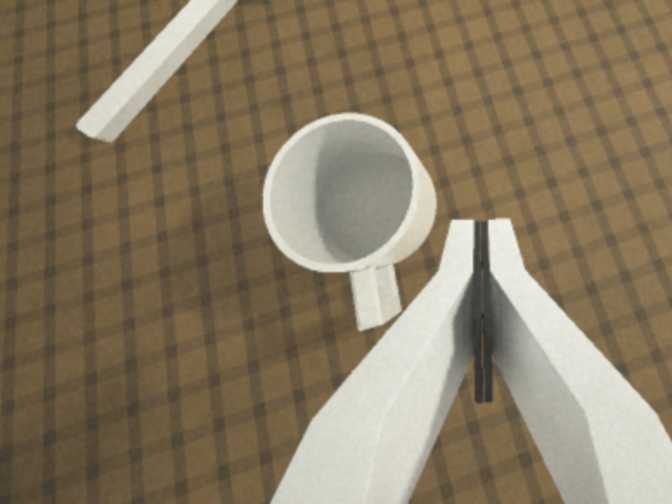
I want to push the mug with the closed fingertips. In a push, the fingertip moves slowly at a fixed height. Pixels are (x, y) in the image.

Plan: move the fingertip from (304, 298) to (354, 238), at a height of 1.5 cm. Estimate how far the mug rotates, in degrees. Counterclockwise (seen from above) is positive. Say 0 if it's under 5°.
0
